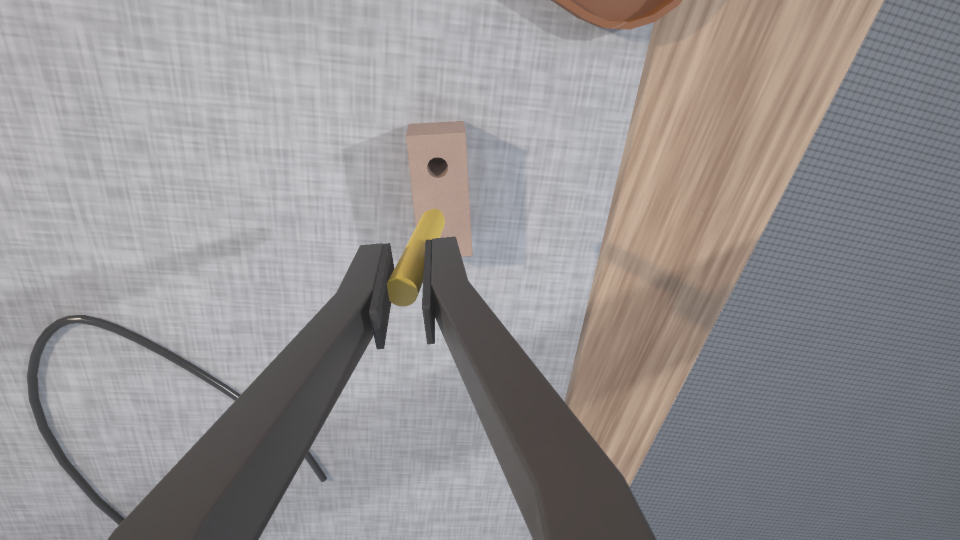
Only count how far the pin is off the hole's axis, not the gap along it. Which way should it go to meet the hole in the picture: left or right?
Right
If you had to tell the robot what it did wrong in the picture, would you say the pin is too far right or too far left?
I'd say it's too far left.
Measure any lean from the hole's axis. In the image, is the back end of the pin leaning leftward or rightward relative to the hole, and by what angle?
Leftward, 8°
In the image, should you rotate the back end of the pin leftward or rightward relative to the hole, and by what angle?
Rightward, 8°
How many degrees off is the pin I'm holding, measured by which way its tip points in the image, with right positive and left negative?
8°
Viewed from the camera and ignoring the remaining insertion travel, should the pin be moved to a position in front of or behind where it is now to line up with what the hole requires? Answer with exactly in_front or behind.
in_front
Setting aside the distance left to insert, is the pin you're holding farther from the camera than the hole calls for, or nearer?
Farther
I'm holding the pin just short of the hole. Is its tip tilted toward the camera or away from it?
Away from the camera.
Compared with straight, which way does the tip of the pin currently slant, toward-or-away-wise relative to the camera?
Away from the camera
